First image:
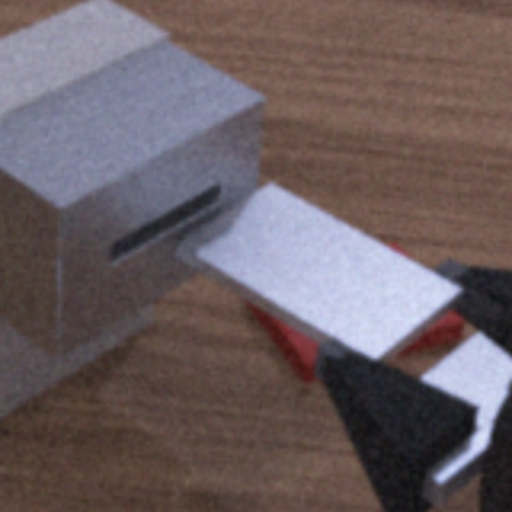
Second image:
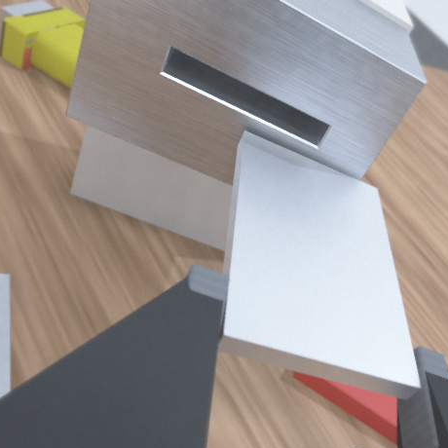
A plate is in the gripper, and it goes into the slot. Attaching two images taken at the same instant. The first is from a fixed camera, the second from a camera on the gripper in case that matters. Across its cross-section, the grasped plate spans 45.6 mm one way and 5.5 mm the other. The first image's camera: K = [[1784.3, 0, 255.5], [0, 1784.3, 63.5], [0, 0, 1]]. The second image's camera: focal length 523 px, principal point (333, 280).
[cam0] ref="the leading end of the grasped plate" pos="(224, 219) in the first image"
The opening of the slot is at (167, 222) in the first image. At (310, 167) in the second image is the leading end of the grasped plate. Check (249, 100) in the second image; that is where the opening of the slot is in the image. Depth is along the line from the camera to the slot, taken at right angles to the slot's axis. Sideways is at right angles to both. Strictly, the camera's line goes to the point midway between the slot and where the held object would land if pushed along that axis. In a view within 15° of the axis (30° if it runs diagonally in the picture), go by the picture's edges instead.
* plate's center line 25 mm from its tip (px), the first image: (284, 254)
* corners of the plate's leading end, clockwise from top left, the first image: (176, 243), (270, 182), (269, 196), (175, 257)
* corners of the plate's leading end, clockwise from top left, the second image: (244, 130), (377, 188), (368, 200), (237, 145)
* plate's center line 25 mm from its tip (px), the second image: (313, 217)
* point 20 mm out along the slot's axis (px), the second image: (242, 134)
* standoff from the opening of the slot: 1 mm
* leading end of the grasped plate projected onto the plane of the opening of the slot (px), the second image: (310, 165)
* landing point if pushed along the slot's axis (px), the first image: (221, 217)
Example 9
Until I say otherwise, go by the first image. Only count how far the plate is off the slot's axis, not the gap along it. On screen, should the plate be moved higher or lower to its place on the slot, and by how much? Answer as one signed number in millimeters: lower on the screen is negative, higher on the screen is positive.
-10 mm
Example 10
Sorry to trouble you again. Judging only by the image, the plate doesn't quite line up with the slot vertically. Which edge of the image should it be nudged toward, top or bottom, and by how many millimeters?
Bottom, 10 mm
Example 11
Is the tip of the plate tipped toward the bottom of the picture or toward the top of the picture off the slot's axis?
down
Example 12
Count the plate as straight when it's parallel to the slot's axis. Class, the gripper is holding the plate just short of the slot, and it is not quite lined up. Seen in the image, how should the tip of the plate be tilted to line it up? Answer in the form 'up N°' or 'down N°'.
up 2°
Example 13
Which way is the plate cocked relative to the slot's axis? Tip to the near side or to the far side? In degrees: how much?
near side, 2°
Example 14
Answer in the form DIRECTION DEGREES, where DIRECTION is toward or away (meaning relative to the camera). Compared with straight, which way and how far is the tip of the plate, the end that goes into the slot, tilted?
toward 2
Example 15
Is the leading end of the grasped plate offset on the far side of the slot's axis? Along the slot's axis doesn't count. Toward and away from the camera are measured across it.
yes
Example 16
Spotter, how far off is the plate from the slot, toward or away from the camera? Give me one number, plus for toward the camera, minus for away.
-25 mm
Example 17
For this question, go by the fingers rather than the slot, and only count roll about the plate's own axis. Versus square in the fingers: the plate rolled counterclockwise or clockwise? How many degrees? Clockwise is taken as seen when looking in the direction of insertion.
0°
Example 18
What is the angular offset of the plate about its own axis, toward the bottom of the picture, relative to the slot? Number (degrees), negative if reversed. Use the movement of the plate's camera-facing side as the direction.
0
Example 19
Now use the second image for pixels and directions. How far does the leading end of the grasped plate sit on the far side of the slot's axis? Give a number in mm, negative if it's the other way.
18
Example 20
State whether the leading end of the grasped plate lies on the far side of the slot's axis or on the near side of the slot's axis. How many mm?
far side, 18 mm
